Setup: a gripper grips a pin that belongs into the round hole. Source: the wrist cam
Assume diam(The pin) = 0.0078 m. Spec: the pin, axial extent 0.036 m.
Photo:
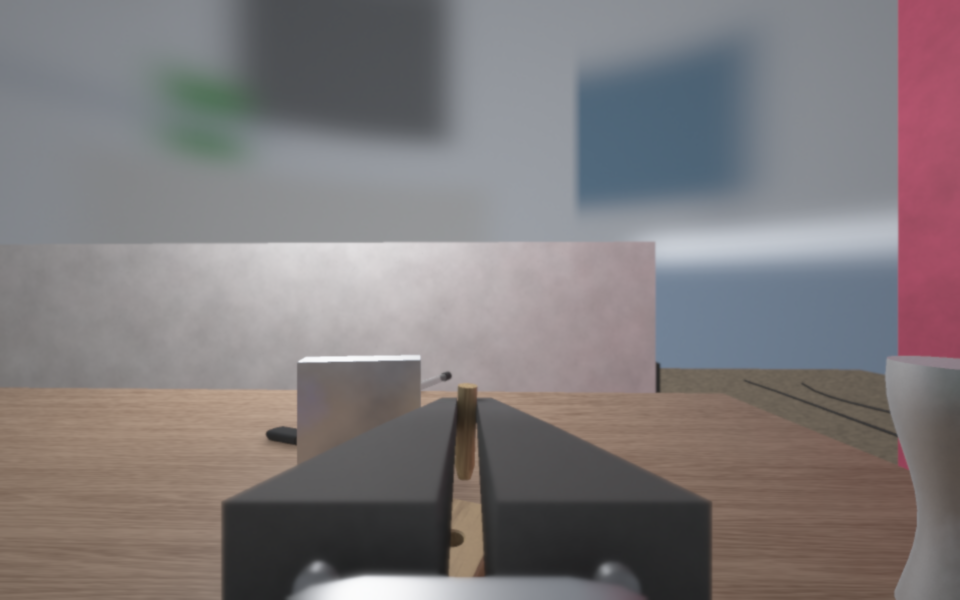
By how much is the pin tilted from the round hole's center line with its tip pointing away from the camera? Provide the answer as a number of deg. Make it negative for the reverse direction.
0
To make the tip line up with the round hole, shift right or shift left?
Left
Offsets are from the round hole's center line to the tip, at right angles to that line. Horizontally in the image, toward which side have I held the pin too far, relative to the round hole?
The right.
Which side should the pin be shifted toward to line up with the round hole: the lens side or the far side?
the lens side
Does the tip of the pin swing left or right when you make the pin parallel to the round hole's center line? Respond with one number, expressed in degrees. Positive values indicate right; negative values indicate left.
+2
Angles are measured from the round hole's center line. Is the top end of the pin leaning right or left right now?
Right
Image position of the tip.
(464, 477)
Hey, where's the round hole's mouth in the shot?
(451, 537)
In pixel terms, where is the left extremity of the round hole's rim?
(439, 538)
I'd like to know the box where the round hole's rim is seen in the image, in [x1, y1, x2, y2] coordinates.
[439, 530, 464, 546]
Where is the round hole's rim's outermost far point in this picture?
(451, 530)
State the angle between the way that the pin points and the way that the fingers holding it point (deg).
90°
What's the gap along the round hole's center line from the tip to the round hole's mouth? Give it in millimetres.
22.1 mm
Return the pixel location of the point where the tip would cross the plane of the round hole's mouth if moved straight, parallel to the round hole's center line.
(464, 533)
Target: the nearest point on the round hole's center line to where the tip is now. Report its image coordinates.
(451, 481)
